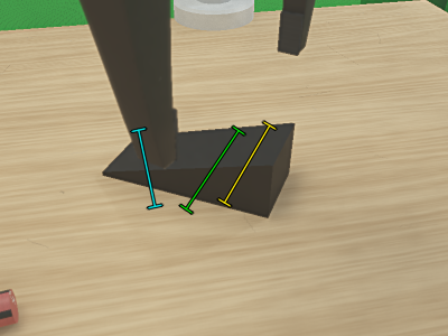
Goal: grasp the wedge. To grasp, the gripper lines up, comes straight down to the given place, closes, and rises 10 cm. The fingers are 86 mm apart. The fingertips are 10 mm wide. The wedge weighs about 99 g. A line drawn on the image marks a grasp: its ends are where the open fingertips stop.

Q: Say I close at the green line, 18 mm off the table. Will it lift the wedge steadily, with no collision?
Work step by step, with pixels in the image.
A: Open fingertips: (186, 209) and (238, 130)
Way in: clear.
The fingers overlap it by 10 mm from their tips.
Width at the pads: 46 mm
Once gripped, the pads press on it head-on.
Weight: about 99 g
Center of mass: (218, 163), 1 mm horizontally from the middle of where it's gripped
The pads can hold that.
Answer: Yes.
